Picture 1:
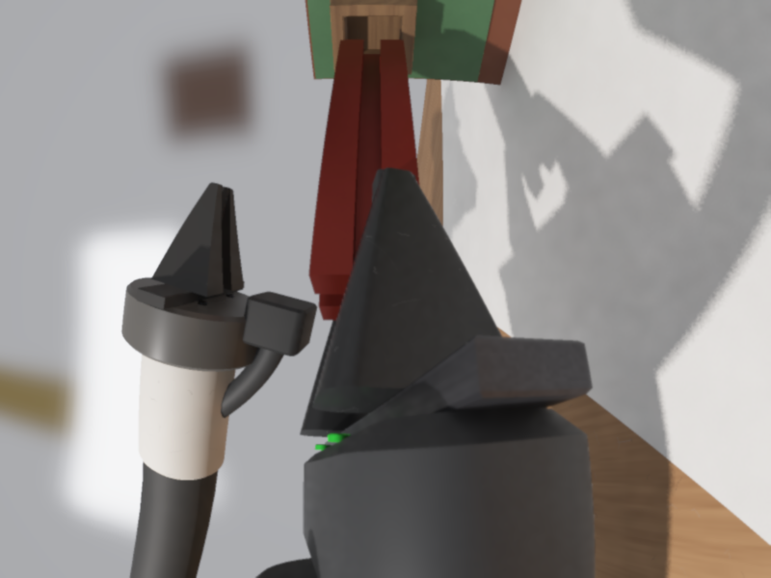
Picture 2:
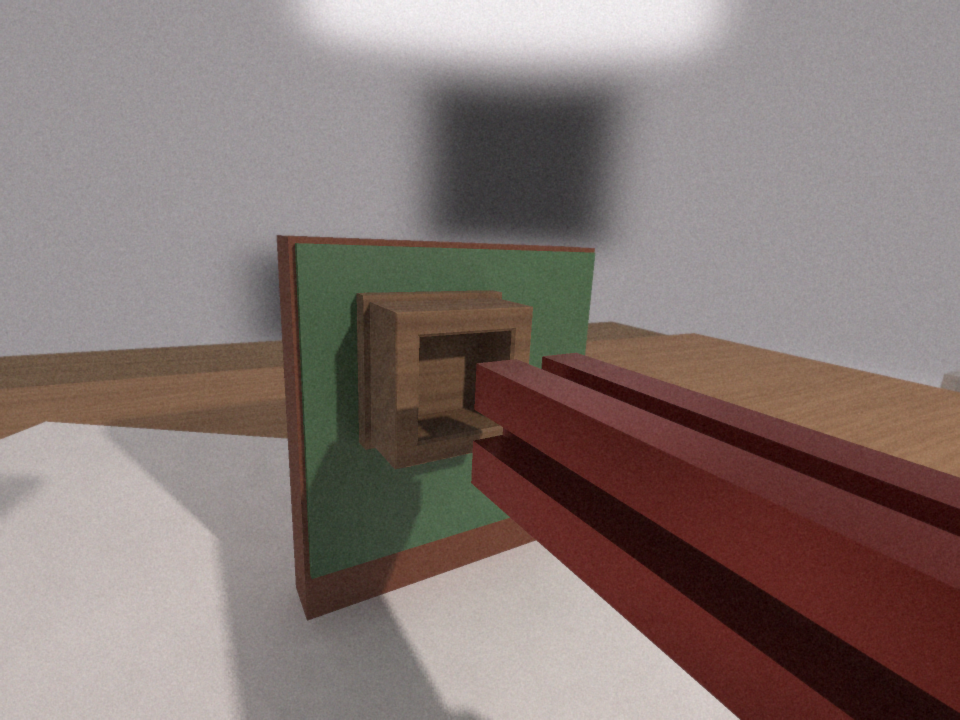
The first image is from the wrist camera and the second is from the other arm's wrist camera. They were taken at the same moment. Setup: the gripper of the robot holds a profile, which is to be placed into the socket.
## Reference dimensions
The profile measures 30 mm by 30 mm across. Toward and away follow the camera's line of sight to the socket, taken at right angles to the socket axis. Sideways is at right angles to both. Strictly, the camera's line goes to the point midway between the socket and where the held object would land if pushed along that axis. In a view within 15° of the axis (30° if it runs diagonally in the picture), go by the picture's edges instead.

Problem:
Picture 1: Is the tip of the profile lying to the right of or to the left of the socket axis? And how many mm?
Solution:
0.4 mm left
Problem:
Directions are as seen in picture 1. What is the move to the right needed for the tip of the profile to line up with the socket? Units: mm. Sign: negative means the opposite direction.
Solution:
0.4
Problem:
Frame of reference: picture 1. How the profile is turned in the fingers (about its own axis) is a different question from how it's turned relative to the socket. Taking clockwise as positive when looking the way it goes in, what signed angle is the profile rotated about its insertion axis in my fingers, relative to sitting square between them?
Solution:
-13°
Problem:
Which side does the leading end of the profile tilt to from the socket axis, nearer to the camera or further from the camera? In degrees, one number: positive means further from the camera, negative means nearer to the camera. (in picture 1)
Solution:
0
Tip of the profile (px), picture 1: [371, 65]
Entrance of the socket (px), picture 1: [373, 41]
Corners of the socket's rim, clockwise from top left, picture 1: [343, 17], [402, 17], [400, 64], [346, 64]
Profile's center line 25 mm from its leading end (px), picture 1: [371, 91]
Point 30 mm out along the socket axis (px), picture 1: [372, 65]
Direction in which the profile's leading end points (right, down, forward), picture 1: [-0.02, -0.89, 0.46]
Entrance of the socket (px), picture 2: [467, 385]
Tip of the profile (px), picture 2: [525, 415]
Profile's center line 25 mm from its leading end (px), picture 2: [596, 455]
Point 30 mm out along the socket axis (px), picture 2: [527, 418]
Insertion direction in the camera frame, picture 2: [-0.52, -0.23, 0.82]
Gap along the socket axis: 29.1 mm
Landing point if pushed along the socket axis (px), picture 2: [467, 383]
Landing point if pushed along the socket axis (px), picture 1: [372, 41]
